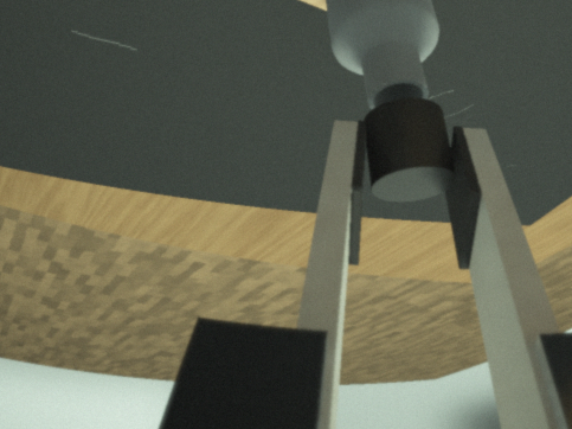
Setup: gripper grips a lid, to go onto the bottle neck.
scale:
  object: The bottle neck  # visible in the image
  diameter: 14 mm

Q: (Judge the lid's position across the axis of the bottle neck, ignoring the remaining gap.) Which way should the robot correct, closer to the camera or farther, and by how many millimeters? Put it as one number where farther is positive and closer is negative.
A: +4 mm
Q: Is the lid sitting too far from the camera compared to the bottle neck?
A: No
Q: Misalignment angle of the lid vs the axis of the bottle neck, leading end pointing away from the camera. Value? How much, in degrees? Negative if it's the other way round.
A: -4
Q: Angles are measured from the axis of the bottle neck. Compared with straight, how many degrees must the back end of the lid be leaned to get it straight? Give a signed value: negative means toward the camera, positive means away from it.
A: -4°
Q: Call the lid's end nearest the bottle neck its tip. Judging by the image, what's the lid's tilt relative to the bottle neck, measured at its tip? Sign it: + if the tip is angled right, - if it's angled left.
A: 3°
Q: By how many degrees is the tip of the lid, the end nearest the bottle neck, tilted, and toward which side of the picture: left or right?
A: 3° to the right
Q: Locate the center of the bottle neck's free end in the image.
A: (398, 98)
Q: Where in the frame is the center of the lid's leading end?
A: (403, 118)
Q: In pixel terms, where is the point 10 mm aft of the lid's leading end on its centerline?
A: (410, 160)
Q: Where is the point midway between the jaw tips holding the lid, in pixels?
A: (407, 158)
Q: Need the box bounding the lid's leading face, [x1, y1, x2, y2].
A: [363, 96, 442, 137]
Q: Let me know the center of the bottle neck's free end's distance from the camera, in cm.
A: 13.0 cm
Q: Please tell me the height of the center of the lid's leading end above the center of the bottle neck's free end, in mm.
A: 8
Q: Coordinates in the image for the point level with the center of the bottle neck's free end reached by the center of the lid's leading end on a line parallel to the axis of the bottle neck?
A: (396, 89)
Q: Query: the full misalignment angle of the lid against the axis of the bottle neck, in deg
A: 5
